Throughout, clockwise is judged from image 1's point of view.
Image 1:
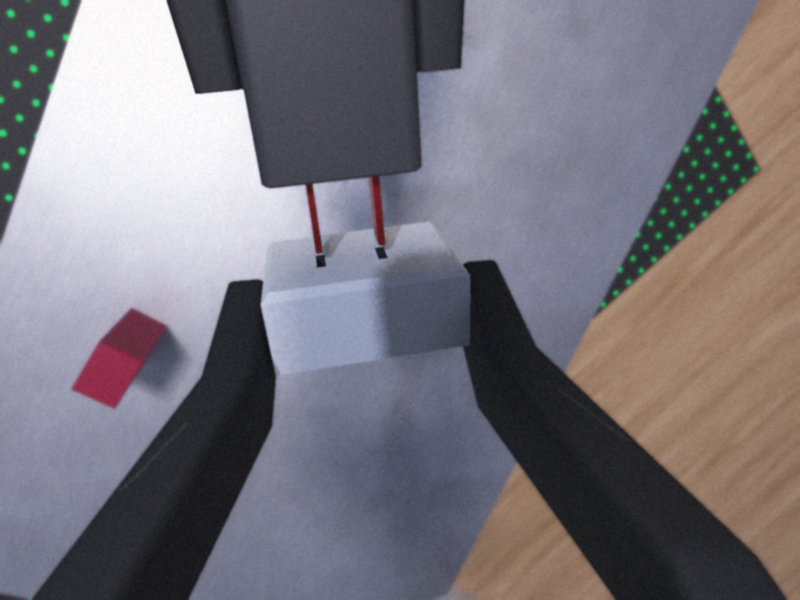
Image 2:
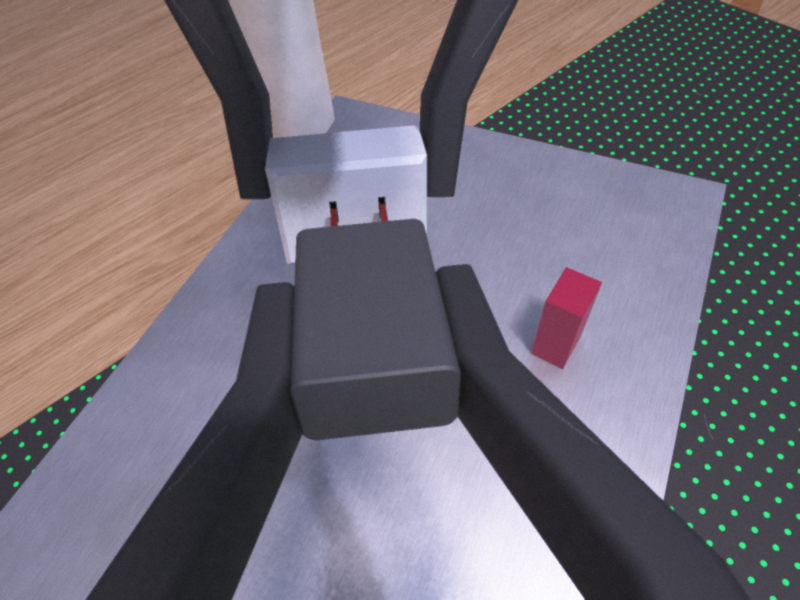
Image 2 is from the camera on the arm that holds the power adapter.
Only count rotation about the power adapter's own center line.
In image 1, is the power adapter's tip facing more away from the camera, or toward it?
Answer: Away
